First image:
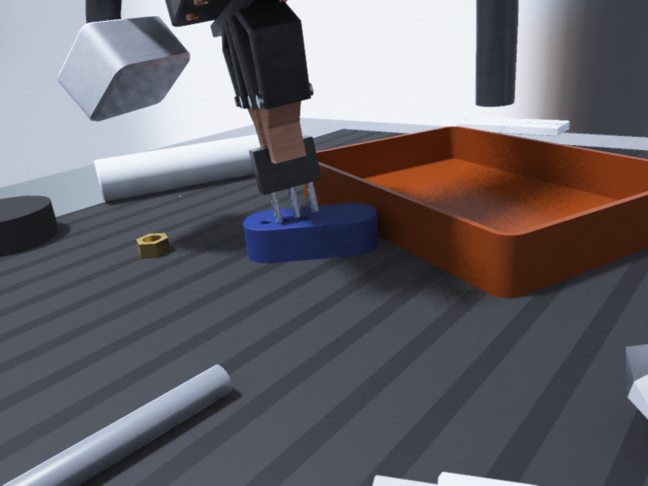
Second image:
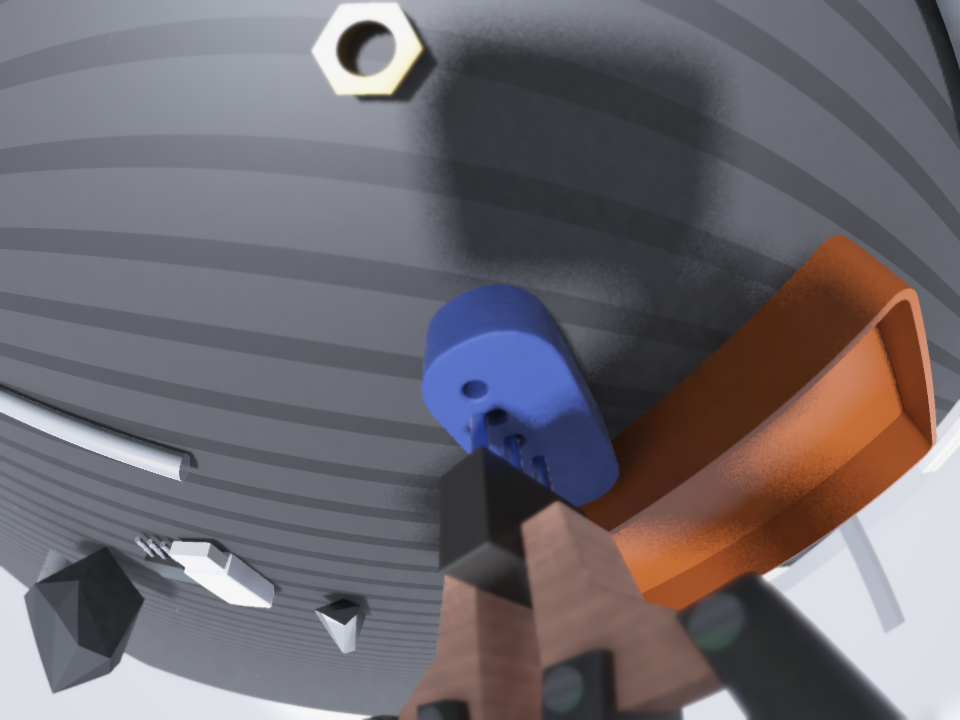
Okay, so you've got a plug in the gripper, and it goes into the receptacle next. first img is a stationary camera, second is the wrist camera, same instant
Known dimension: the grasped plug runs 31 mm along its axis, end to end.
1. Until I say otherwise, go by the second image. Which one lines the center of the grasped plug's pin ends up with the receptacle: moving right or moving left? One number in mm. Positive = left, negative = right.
2.0

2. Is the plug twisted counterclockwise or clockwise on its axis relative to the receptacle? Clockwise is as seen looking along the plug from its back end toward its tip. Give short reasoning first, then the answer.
Across its tip, its midline runs from (504, 445) to (515, 437)
Matched to the receptacle, that would run from (503, 444) to (517, 438)
So it's rolled about 17° counterclockwise
Answer: counterclockwise

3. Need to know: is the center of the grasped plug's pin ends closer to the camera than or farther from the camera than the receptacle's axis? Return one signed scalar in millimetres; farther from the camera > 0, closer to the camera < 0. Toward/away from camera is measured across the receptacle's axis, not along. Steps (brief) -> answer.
The second image: tip at (510, 441), receptacle at (496, 419)
The first image: tip at (297, 216), receptacle at (284, 220)
Let g be the gap along the axis, d the offset away from the second image's camera, and s the offset to the right in the second image
s ≈ 2.0 mm
In the second image it looks 4.4 mm out along the axis: 0.73 g + 0.68 d - 0.01 s = 4.4
In the first image it looks 0.9 mm out along the axis: 0.94 g - 0.15 d + 0.3 s = 0.9
Solving: g = 1.2 mm, d = 5.3 mm
Answer: 5.3

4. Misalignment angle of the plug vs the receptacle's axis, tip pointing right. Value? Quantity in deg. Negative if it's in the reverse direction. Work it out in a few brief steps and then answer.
Tip at (510, 441)
10 mm back along its center line: (515, 480)
If it were straight, that would be at (515, 485)
The difference has a component of 0.8 px right
At about 5.87 px/mm, that's 0.8 / 5.87 = 0.1 mm
Its back end leans asin(0.1 / 10) = 1° that way, so its tip points left
Answer: -1

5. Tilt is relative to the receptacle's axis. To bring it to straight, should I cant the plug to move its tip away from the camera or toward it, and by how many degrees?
Tip toward the camera, 8°

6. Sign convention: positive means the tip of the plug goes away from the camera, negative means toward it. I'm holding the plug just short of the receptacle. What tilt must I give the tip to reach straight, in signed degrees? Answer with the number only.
-8

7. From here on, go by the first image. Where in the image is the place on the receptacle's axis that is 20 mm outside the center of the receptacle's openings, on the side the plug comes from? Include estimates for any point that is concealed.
(279, 173)

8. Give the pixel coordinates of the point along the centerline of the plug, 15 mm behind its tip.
(289, 182)

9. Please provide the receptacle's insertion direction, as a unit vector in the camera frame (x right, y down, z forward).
[0.08, 0.92, 0.38]

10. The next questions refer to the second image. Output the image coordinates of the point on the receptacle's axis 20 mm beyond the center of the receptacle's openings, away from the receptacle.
(506, 515)

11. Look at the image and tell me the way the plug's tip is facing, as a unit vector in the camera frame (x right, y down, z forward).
[-0.04, -0.51, 0.86]

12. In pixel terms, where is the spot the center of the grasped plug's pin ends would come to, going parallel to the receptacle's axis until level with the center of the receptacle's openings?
(509, 436)

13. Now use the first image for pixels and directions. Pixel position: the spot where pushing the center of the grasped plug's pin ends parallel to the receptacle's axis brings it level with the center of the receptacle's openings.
(298, 219)

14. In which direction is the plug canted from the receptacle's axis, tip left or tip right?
right
